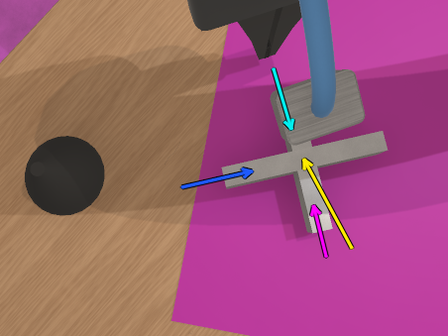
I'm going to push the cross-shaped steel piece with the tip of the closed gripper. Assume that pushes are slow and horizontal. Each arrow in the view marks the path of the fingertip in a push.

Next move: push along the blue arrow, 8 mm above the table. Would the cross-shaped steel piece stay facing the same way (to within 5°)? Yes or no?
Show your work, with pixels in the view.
The push goes from (182, 187) to (251, 171).
In the view, it goes mostly right.
The center of mass is at (302, 160).
The push's line passes through the center of mass.
Pushing right, through the center of mass, slides it with almost no turn.
Answer: Yes
